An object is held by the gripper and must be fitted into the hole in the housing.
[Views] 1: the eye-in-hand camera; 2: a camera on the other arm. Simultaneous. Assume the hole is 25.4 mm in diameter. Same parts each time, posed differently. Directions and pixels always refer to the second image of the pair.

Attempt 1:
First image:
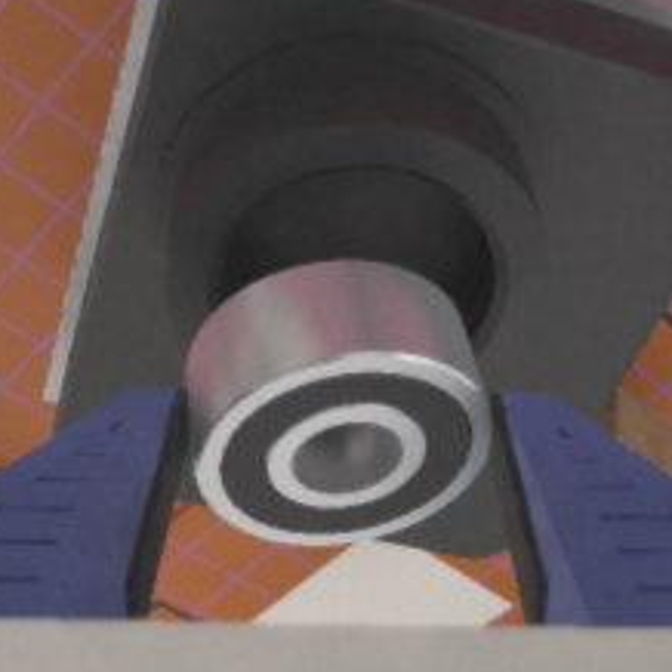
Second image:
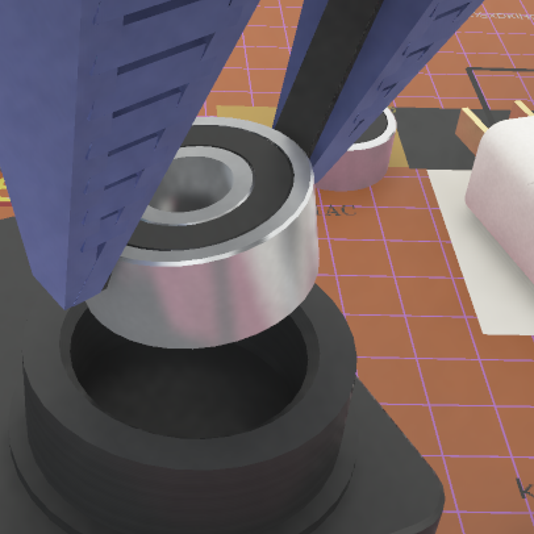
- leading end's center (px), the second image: (199, 266)
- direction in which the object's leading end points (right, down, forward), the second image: [0.14, 0.75, 0.65]

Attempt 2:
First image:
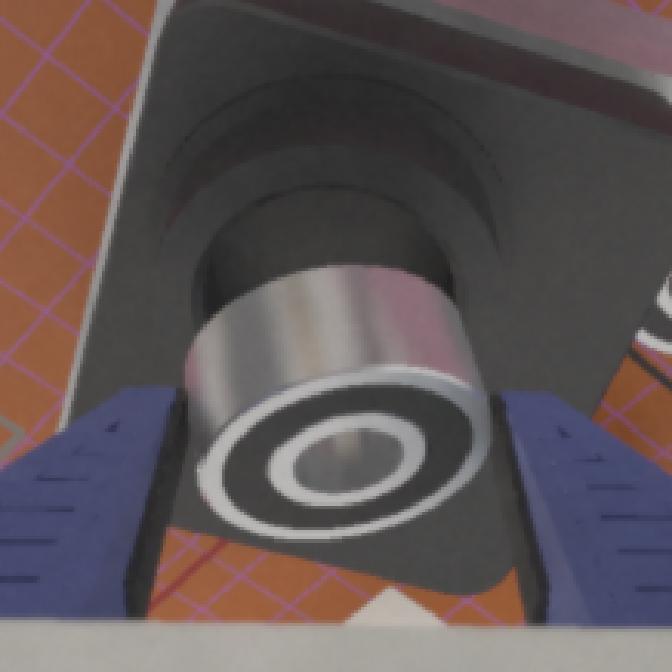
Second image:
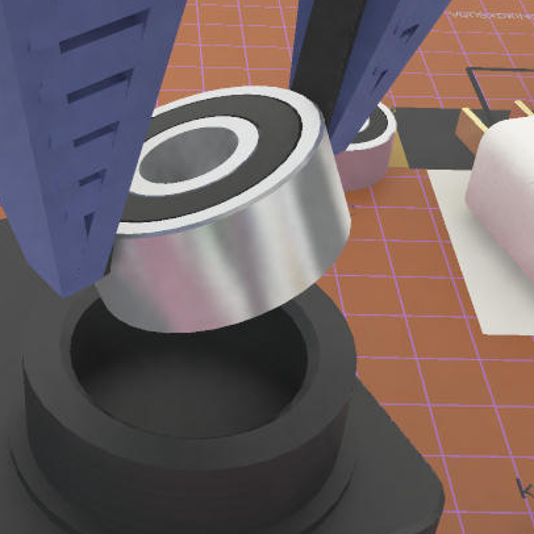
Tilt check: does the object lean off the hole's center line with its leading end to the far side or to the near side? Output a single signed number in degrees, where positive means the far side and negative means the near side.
-4
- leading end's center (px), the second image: (221, 248)
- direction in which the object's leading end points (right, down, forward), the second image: [0.32, 0.77, 0.55]

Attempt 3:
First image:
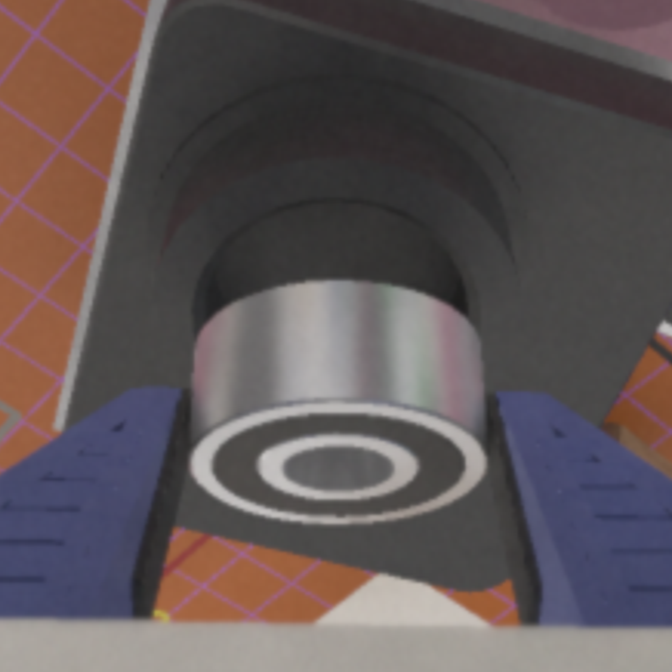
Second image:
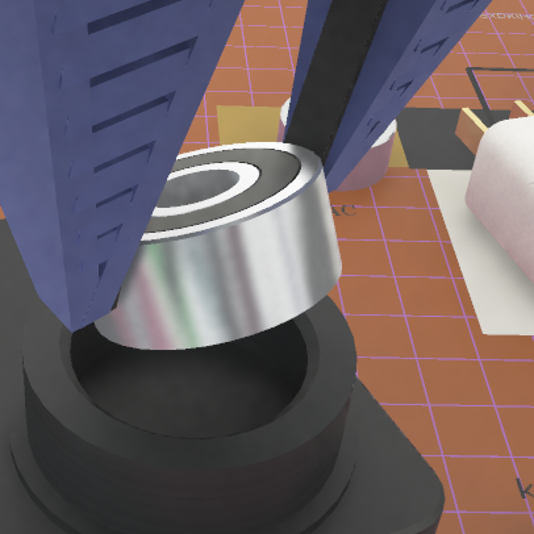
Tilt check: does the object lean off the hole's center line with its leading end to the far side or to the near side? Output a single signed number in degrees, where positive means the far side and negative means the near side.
-16
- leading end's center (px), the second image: (216, 287)
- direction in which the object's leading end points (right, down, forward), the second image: [0.24, 0.89, 0.39]

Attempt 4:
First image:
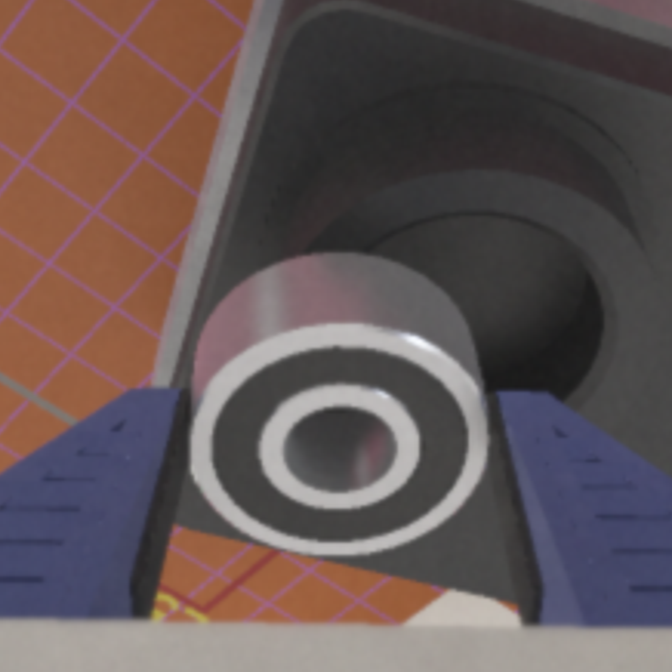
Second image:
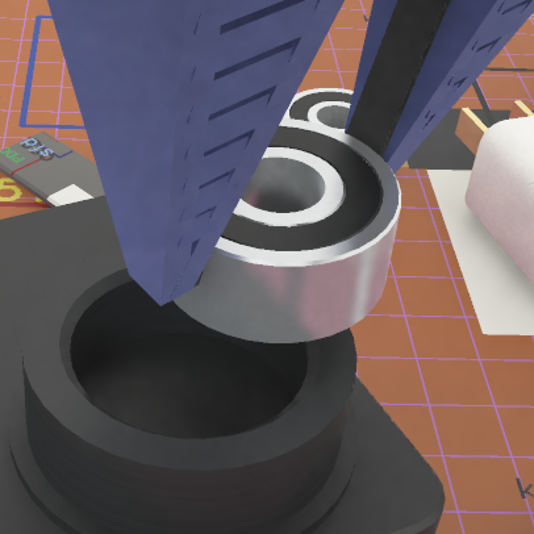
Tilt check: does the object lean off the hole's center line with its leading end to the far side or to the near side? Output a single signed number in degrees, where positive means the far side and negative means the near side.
2
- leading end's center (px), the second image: (271, 262)
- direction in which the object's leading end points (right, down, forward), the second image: [-0.01, 0.73, 0.69]
